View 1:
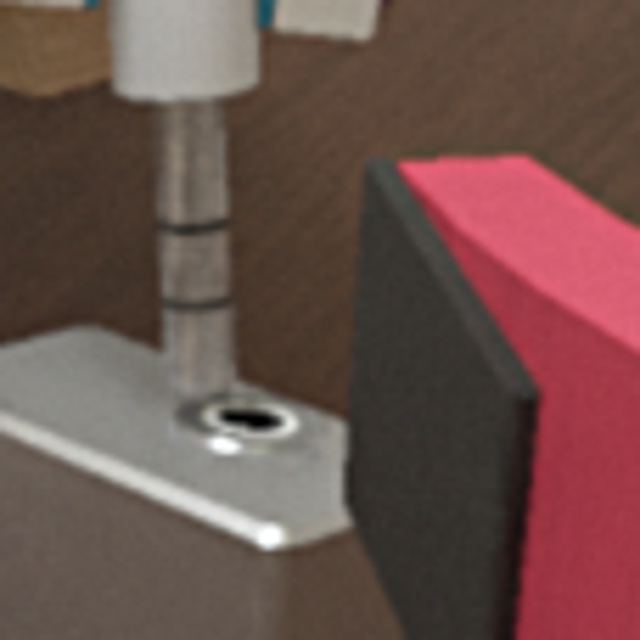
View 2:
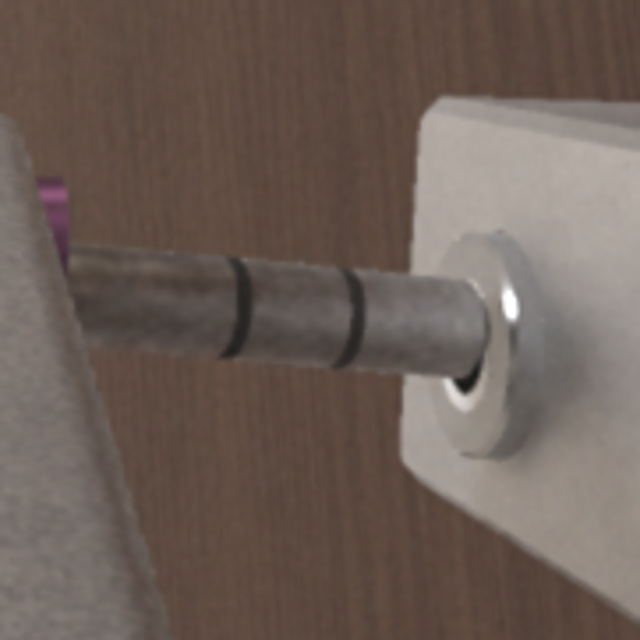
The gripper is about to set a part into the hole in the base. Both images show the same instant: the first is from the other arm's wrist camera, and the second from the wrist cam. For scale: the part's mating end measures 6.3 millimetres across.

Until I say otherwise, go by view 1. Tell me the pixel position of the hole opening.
(250, 419)

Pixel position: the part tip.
(202, 393)

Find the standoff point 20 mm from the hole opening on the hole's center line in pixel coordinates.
(271, 216)

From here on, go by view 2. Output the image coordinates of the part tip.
(472, 330)

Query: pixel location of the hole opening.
(465, 344)

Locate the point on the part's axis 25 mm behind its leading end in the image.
(102, 296)

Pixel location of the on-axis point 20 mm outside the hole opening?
(168, 338)

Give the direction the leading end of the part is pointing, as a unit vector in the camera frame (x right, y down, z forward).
[0.97, 0.10, 0.20]

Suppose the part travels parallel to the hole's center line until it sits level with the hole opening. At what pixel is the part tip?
(495, 330)

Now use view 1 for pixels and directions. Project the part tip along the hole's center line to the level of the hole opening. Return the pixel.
(200, 408)

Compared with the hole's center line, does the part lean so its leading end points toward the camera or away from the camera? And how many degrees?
Toward, 1°

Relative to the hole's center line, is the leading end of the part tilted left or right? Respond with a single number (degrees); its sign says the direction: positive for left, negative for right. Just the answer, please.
-8

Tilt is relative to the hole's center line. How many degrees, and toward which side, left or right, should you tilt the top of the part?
8 degrees, right

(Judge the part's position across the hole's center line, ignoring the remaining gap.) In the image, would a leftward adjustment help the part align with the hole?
No

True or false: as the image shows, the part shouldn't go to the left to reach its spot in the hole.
True

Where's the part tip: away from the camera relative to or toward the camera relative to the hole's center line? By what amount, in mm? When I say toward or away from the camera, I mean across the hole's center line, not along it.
Away, 1.6 mm
